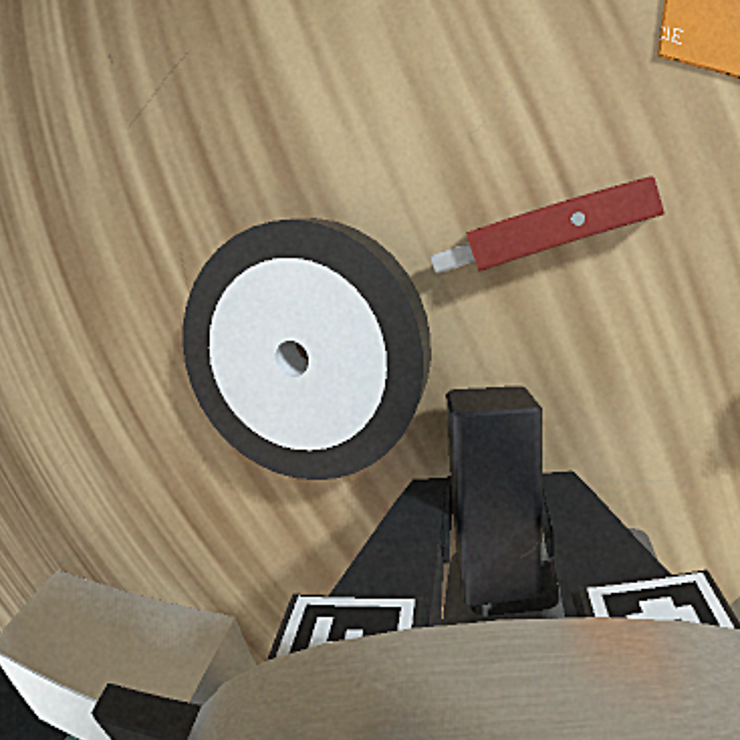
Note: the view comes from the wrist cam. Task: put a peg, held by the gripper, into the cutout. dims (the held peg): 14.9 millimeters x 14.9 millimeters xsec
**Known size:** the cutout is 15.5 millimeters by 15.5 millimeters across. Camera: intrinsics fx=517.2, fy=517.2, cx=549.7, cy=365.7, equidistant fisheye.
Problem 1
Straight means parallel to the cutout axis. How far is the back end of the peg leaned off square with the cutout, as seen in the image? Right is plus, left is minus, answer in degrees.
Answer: 7°
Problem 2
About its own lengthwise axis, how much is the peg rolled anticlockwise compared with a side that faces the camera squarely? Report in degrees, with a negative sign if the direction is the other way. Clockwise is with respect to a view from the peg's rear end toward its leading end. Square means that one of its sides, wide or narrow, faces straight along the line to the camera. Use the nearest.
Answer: +8
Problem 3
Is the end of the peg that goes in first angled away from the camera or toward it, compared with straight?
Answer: toward
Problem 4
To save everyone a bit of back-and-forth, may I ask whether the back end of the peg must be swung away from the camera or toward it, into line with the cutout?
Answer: Toward
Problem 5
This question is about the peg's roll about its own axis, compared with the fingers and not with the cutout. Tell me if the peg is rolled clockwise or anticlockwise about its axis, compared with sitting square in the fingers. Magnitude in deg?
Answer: 7° anticlockwise
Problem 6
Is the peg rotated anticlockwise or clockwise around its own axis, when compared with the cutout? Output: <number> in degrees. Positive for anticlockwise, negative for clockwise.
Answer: +11
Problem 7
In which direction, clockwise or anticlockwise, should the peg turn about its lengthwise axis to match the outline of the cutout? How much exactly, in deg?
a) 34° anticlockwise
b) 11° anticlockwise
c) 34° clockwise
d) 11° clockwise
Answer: d
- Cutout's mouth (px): [514, 584]
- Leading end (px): [498, 581]
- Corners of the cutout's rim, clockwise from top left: [477, 563], [550, 556], [556, 606], [474, 614]
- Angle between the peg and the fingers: 94°
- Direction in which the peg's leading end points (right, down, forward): [-0.01, 0.98, 0.22]
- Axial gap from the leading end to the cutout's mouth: 1.3 mm
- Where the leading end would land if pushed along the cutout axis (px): [499, 586]
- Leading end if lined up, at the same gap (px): [513, 579]
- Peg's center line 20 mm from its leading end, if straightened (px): [481, 498]
